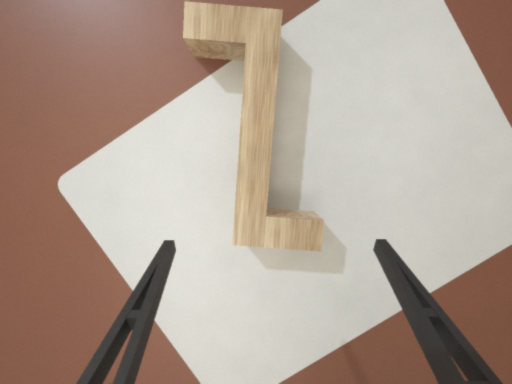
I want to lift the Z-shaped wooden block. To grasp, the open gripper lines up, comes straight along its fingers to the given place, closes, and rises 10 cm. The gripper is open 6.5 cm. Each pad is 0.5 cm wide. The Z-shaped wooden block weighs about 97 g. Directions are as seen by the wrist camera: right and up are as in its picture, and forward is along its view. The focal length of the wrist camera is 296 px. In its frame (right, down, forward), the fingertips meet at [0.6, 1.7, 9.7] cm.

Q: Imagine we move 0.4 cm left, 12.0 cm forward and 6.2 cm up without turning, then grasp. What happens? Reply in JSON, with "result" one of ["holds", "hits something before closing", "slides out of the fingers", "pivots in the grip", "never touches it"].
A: {"result": "holds"}
